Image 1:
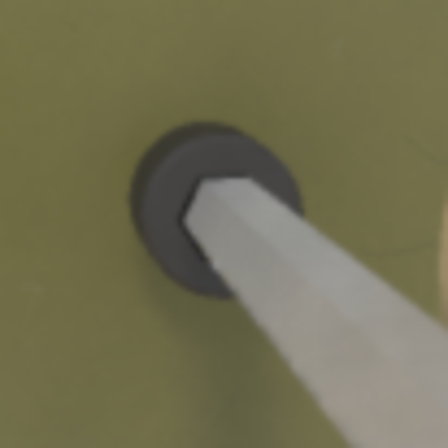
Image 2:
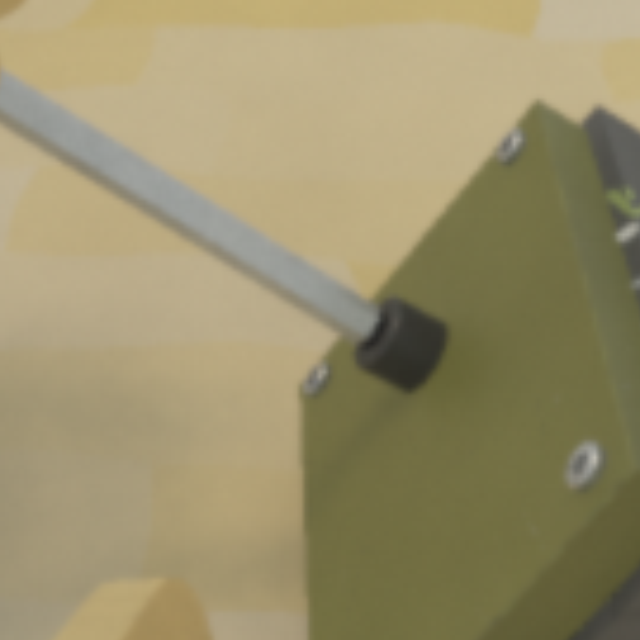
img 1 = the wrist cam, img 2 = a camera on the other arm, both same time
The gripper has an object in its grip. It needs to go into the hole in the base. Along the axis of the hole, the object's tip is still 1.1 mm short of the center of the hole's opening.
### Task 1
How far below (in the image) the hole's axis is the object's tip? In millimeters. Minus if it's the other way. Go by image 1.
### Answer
-0.1

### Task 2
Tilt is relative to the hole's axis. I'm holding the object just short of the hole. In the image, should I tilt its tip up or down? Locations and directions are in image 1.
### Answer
Up

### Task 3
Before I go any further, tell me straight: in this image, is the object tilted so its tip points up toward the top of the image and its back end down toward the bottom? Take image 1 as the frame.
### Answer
No

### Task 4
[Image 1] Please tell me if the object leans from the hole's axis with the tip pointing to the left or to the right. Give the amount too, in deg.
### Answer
3° right

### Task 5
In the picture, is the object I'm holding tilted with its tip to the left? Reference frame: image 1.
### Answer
No
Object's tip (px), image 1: [227, 218]
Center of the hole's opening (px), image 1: [224, 217]
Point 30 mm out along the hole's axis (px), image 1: [325, 316]
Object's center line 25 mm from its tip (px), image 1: [280, 271]
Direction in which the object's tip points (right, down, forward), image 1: [0.01, 0.13, 0.99]
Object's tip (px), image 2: [368, 326]
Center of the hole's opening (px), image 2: [375, 330]
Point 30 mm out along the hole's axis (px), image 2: [159, 218]
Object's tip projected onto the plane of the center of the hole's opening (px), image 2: [375, 330]
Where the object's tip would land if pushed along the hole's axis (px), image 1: [225, 215]

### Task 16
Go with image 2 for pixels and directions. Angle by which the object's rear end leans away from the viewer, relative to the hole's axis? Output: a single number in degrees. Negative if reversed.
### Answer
1

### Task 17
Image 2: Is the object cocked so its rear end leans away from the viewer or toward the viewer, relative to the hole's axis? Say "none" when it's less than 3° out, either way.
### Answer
none
